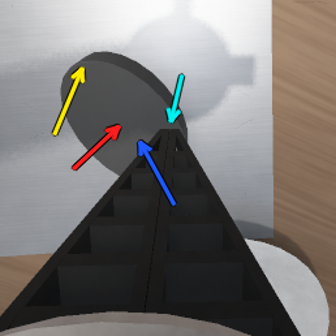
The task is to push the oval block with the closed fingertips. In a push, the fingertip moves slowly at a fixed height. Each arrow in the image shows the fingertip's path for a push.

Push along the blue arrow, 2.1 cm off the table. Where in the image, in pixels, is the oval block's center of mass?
(129, 117)

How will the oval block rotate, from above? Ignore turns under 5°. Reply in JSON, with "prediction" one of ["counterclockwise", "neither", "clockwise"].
{"prediction": "neither"}
